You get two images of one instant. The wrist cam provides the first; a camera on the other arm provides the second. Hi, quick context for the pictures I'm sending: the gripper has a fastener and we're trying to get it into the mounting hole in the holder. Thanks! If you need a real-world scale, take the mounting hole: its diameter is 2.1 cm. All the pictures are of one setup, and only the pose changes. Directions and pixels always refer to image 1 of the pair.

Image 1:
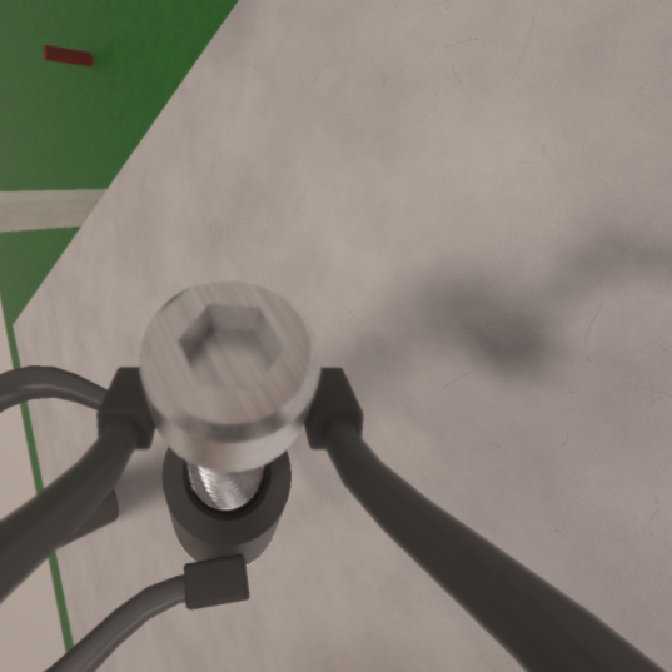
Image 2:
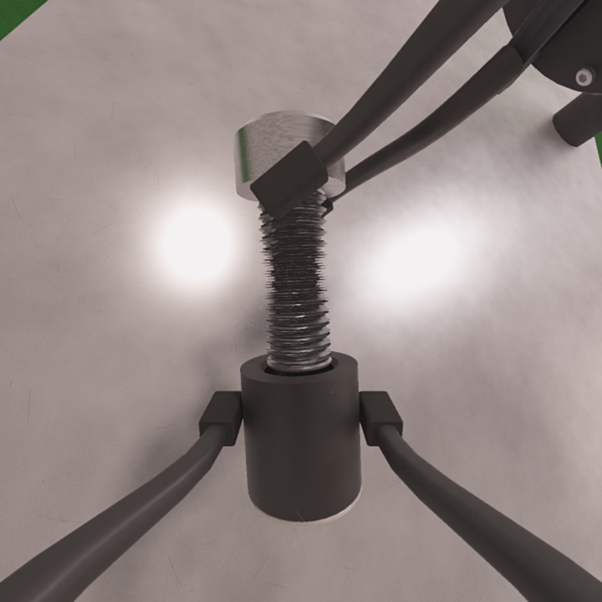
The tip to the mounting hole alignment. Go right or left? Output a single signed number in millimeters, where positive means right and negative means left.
0
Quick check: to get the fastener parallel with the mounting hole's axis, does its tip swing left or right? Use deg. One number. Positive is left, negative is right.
0.0
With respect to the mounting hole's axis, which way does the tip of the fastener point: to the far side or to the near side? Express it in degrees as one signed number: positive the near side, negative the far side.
0.1

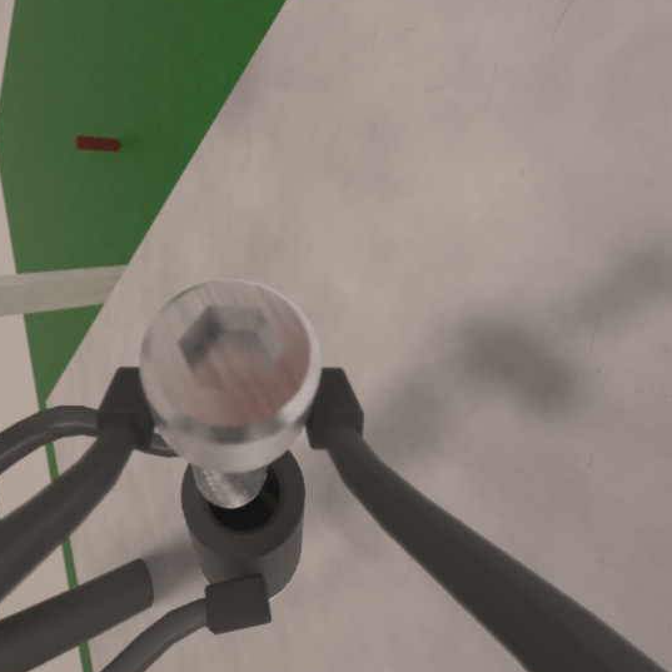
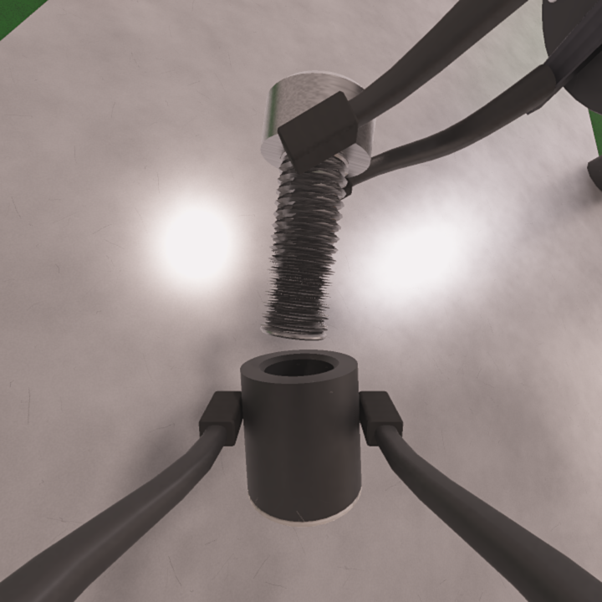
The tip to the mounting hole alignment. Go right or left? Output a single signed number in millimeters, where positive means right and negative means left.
3
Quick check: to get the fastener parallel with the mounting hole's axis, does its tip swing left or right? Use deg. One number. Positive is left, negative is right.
-2.7
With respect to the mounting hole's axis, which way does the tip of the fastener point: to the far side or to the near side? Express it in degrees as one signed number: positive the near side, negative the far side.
-9.7

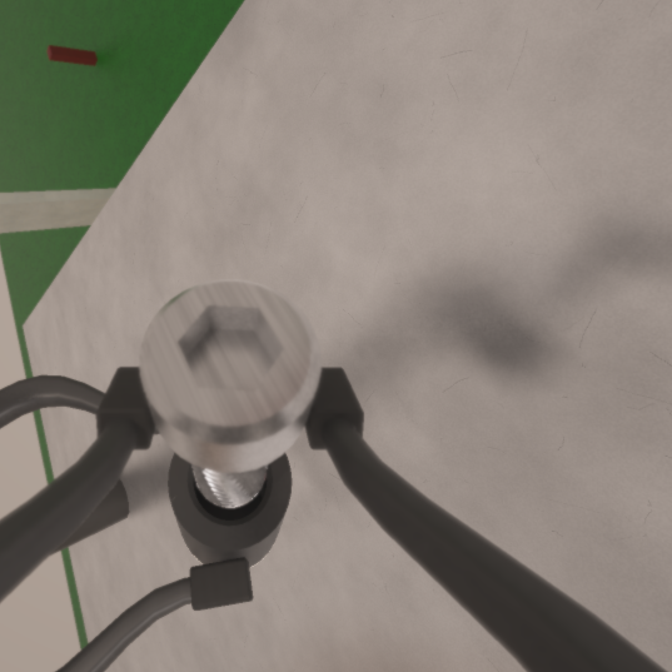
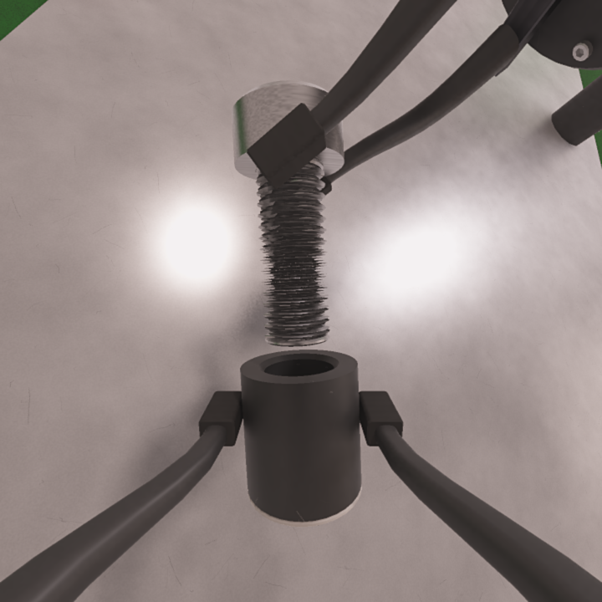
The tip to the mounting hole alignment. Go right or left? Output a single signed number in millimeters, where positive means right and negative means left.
0
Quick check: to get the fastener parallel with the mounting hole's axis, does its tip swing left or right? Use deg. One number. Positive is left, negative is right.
0.0
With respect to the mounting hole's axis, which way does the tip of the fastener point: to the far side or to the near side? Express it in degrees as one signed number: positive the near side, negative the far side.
0.0

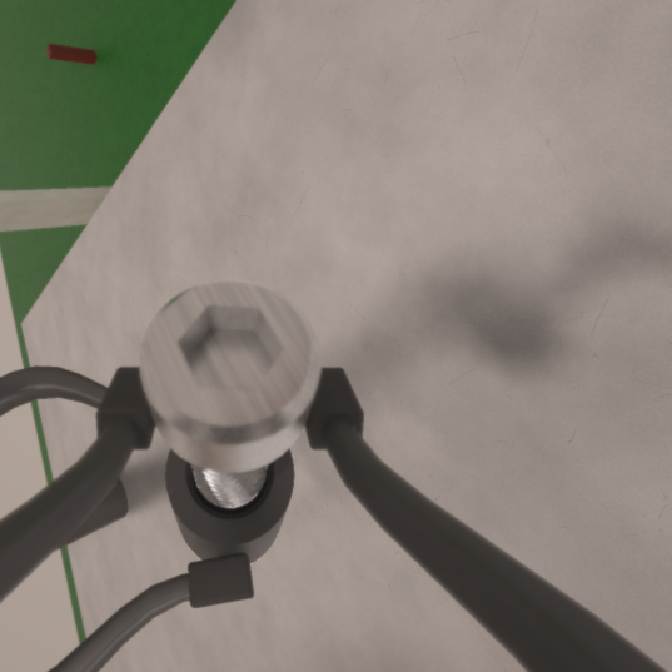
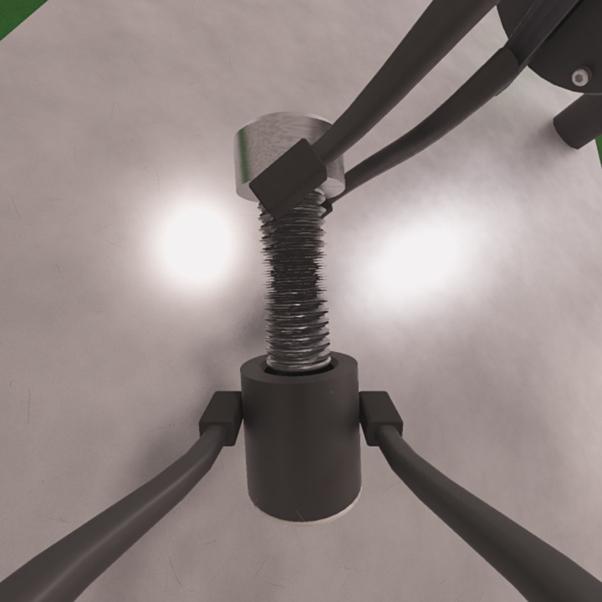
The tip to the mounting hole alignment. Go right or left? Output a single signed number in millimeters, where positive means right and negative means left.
0
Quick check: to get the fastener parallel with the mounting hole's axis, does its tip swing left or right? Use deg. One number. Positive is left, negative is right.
0.0
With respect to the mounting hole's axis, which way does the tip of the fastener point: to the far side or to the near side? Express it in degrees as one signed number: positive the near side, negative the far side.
0.0
